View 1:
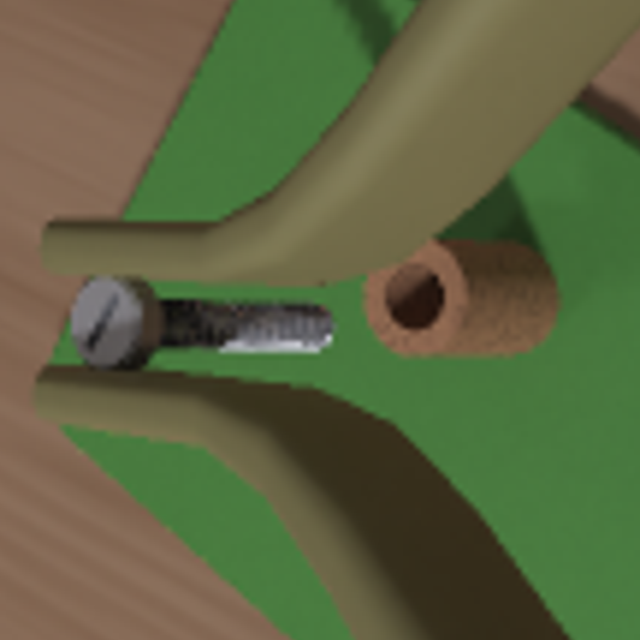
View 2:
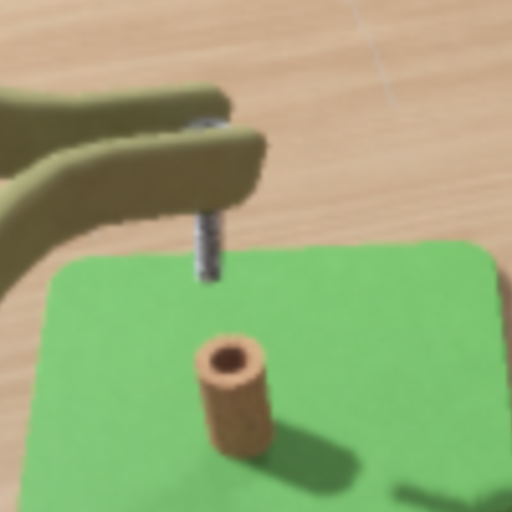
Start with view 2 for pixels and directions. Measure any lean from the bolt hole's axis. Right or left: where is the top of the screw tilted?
right
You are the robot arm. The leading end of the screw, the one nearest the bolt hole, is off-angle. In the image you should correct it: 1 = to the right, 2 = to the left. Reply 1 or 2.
1
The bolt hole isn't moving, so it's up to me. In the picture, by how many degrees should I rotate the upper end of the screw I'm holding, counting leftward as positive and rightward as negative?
6°
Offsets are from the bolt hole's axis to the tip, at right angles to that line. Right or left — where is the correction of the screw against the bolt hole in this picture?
Right
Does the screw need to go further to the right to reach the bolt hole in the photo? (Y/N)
Y
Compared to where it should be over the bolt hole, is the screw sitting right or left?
left
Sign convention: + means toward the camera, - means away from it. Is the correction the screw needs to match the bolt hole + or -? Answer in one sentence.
The correction is +.
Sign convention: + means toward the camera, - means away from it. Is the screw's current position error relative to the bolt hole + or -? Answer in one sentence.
The error is -.
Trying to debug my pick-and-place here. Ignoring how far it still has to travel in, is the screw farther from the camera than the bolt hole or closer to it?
Farther
